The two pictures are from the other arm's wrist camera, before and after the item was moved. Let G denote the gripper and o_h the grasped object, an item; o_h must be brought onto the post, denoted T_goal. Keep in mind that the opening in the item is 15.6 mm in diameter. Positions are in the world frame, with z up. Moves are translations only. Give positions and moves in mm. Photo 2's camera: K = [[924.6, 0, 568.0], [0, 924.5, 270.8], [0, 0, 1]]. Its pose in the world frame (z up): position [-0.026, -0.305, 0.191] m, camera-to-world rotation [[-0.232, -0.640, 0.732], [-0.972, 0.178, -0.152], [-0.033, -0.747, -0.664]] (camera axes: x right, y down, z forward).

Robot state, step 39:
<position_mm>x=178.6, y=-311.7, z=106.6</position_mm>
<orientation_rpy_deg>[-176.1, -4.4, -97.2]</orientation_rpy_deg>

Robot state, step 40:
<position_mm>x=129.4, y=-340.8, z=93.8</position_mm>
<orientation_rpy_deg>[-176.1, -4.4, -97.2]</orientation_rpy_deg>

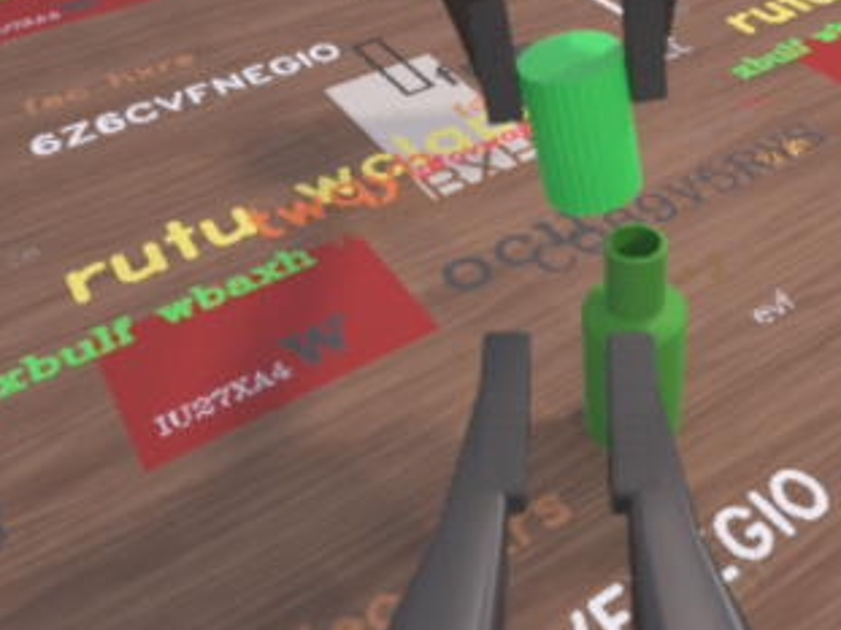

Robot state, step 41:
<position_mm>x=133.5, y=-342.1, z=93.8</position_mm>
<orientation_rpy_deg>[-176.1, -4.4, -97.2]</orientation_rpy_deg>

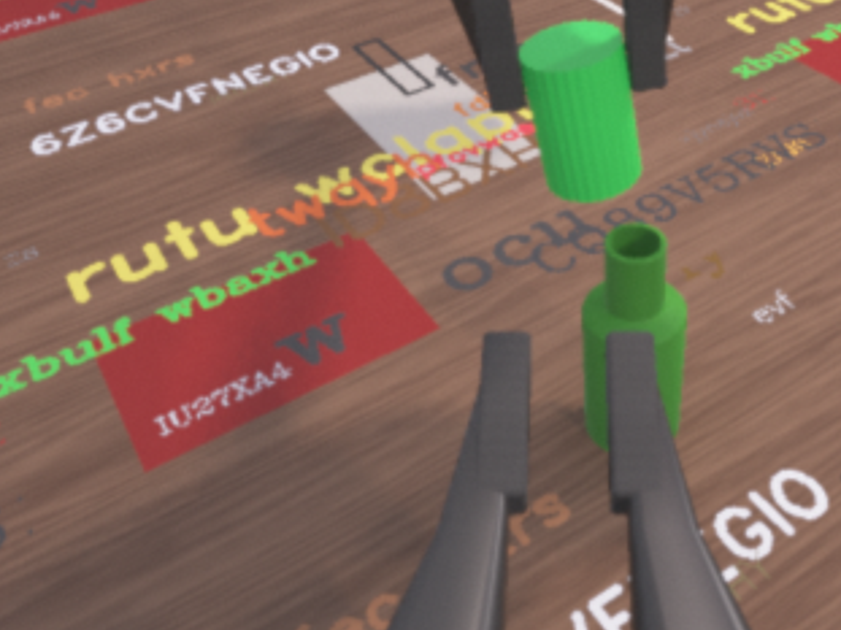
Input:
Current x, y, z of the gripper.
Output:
x=133.5, y=-342.1, z=93.8
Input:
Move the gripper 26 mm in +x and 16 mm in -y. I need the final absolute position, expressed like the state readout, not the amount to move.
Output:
x=159.5, y=-358.1, z=93.8
